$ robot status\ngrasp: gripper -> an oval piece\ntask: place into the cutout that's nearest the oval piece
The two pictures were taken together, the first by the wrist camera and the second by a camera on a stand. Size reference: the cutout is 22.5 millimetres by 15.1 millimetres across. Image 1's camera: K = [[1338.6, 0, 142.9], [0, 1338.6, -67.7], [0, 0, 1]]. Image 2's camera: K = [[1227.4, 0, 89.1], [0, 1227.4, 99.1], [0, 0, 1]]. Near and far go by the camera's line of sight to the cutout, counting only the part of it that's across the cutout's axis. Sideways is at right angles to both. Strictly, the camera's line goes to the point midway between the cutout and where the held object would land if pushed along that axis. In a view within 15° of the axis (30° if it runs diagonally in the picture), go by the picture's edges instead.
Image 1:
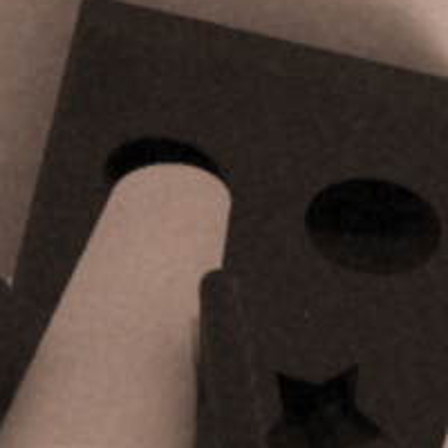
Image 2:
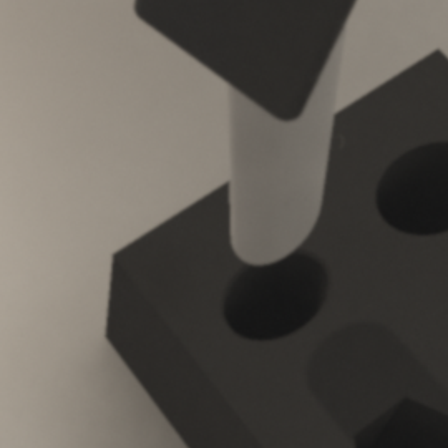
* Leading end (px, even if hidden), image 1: [170, 200]
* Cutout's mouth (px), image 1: [163, 179]
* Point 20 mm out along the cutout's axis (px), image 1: [172, 214]
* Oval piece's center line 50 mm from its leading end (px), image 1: [137, 307]
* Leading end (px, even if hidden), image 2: [276, 217]
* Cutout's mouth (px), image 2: [277, 294]
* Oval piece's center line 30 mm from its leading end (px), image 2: [281, 142]
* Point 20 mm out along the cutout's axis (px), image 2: [294, 247]
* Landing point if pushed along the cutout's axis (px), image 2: [254, 282]
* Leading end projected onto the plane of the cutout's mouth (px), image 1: [159, 155]
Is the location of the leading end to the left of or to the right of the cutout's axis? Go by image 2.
Left
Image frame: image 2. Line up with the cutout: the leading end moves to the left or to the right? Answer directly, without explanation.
Right
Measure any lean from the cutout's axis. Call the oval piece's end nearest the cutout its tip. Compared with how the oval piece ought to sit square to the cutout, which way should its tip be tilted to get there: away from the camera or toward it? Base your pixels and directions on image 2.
Toward it
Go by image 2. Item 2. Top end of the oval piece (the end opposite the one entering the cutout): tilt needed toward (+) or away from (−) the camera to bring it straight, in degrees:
-8°
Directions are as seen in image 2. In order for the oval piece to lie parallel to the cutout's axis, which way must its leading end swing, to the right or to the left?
Left
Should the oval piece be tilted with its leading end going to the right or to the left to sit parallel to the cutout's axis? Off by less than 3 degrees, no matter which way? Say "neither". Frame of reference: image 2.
Left
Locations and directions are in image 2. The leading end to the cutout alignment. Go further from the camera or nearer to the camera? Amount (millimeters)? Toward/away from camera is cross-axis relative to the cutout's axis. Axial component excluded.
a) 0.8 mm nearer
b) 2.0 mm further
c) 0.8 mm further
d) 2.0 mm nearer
a
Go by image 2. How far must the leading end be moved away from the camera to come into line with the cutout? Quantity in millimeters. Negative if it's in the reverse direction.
-0.8
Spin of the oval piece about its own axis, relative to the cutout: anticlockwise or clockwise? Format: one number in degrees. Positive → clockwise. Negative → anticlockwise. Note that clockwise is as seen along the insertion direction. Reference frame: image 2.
-16
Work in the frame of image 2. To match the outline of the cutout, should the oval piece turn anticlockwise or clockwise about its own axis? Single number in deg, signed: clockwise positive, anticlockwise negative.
16
